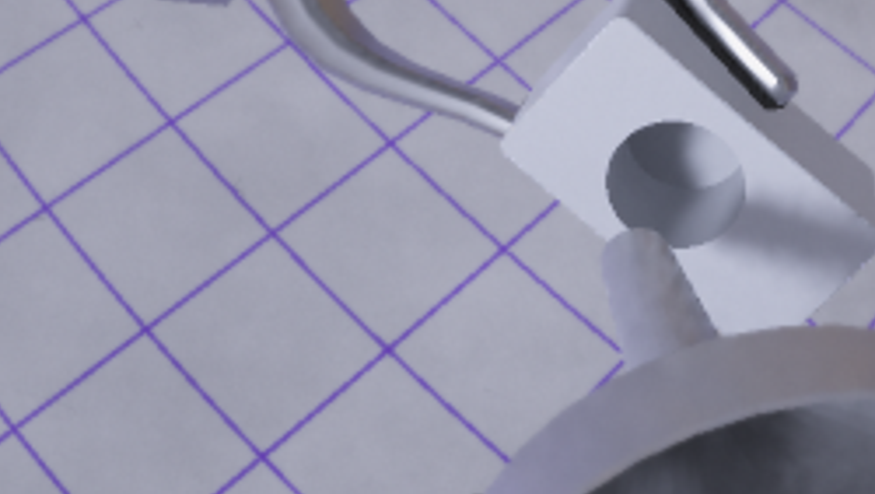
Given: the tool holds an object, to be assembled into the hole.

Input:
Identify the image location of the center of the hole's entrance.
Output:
(675, 185)
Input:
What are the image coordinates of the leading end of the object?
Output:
(636, 260)
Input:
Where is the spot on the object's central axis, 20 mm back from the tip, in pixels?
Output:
(666, 337)
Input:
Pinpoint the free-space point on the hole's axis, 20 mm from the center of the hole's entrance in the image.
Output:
(662, 245)
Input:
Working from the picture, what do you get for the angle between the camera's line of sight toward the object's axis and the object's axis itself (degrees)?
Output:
29
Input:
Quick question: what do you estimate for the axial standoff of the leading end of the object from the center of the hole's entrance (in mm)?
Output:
21.9
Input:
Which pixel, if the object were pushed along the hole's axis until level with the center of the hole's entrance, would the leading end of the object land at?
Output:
(654, 194)
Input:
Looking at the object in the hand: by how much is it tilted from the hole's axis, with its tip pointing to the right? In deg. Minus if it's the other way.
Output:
-16
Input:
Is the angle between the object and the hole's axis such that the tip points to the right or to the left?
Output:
Left
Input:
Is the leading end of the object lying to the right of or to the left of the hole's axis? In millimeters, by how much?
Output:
2.7 mm left
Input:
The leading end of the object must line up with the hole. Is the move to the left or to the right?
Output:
Right
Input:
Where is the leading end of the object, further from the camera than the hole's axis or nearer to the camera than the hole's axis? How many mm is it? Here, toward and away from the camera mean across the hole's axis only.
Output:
2.1 mm further
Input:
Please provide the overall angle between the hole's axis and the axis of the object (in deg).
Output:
16
